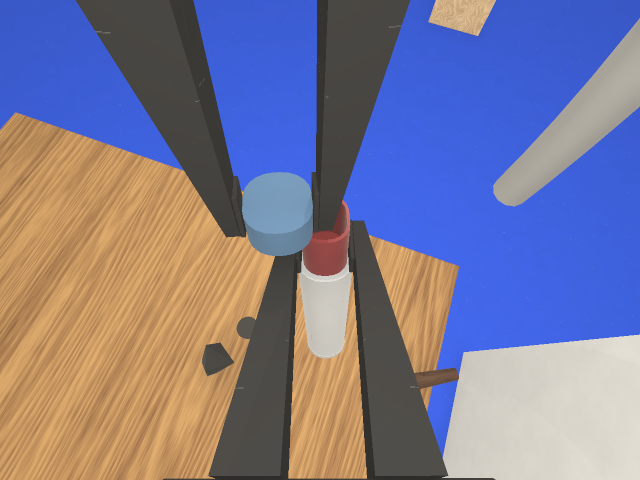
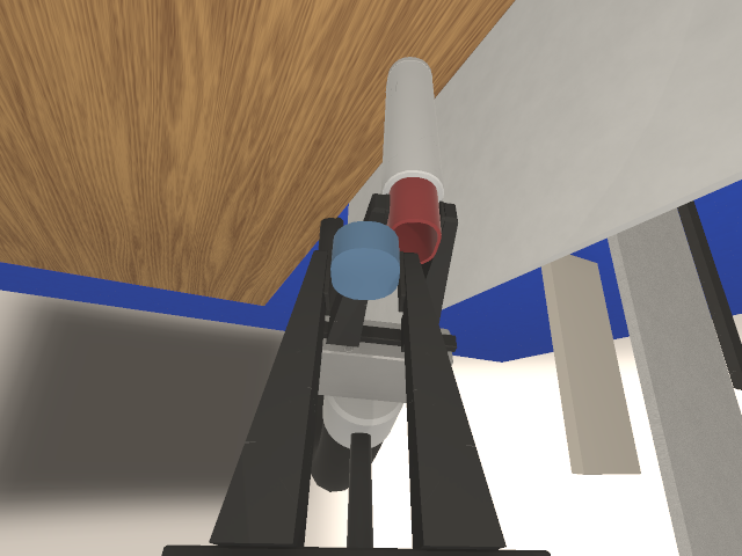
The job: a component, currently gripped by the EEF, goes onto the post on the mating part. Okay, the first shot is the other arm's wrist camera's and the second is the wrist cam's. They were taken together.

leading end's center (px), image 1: (280, 224)
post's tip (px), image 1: (324, 217)
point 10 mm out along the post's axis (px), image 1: (324, 200)
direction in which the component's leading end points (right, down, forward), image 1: [-0.02, 0.60, 0.80]
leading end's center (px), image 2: (365, 249)
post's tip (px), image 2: (412, 243)
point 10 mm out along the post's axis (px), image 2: (413, 263)
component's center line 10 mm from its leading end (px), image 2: (365, 269)
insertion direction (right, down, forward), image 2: [0.05, -0.78, 0.62]
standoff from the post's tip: 0.002 m
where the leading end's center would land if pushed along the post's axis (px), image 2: (366, 246)
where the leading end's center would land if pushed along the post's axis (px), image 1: (280, 227)
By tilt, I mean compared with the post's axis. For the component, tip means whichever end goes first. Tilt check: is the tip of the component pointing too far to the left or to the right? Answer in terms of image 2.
left
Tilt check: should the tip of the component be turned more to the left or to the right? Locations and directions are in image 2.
right
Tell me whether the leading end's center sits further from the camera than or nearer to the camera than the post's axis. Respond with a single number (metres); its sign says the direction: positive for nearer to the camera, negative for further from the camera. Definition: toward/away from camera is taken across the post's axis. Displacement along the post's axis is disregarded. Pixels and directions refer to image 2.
-0.002
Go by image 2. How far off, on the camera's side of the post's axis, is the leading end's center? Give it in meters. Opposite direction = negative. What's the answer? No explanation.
-0.002
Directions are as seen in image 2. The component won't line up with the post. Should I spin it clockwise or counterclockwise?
Spin it 5° clockwise.
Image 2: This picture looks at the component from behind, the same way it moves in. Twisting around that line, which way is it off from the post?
Counterclockwise.
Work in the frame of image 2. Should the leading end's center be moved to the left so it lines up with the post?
no
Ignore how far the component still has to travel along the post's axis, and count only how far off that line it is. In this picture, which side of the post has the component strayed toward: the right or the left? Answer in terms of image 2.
It has strayed toward the left.
